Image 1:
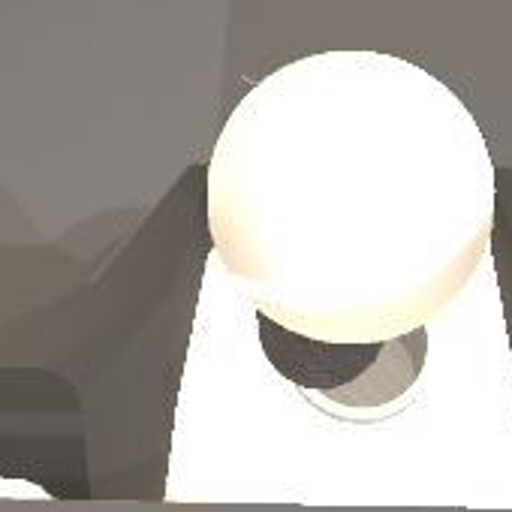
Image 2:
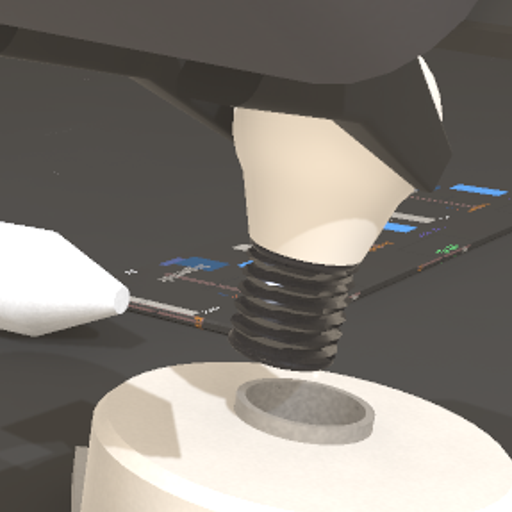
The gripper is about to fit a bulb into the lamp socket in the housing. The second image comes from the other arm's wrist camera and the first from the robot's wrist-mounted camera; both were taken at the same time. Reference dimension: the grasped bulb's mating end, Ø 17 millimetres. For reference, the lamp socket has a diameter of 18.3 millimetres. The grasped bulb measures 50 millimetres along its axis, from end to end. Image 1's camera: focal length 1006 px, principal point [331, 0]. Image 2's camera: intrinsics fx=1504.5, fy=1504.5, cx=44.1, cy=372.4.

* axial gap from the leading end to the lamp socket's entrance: 6.5 mm
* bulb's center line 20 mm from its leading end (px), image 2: [310, 226]
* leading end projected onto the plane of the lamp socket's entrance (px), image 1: [318, 343]
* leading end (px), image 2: [279, 351]

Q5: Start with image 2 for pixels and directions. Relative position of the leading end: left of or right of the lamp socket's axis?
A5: left

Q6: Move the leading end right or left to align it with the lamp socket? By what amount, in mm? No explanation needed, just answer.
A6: right, 5.1 mm
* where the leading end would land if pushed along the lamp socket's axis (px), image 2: [273, 391]
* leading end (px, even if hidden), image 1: [319, 326]

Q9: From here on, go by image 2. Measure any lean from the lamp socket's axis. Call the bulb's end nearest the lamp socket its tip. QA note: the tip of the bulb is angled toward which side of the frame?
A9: Left

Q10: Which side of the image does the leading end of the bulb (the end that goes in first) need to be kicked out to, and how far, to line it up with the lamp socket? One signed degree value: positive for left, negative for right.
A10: -4°
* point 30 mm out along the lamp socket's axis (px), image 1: [374, 243]
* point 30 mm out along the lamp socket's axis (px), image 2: [340, 209]

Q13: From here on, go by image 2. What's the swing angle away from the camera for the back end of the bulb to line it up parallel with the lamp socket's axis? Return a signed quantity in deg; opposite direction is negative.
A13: 1
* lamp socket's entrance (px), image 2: [305, 402]

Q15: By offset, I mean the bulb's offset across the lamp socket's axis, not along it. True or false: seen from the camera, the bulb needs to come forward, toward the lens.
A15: True

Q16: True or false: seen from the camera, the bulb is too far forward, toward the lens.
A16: False
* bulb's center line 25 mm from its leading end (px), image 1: [339, 239]
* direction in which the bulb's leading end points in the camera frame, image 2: [-0.17, 0.91, 0.37]
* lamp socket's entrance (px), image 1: [360, 338]

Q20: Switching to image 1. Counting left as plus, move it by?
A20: -5.6 mm
